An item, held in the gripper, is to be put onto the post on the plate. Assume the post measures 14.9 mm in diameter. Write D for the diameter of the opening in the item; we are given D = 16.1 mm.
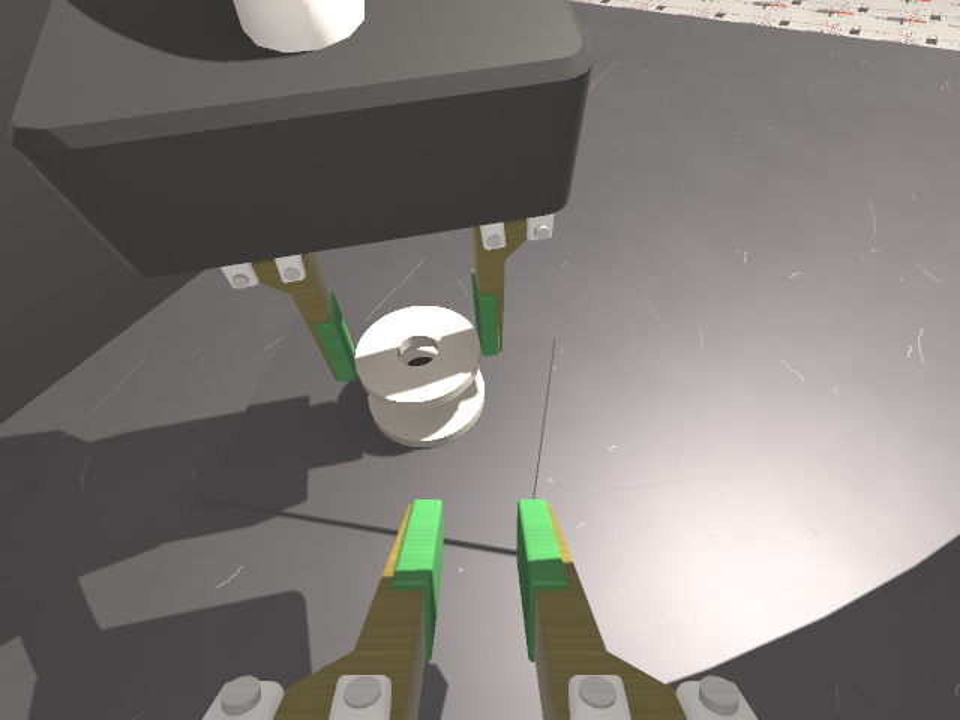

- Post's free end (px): [421, 368]
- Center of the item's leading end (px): [419, 358]
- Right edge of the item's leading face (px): [479, 345]
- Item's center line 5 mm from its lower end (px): [417, 350]
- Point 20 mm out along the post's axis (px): [413, 335]
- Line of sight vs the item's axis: 40.4°
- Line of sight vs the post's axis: 39.6°
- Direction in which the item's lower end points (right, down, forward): [0.05, 0.63, 0.77]
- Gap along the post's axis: 3.5 mm
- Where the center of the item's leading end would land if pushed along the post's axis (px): [420, 364]
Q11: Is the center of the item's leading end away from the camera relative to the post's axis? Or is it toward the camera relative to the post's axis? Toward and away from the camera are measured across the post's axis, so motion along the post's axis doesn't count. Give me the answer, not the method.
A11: Away
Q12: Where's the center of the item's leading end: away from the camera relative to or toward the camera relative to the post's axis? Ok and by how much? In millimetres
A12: 2.0 mm away
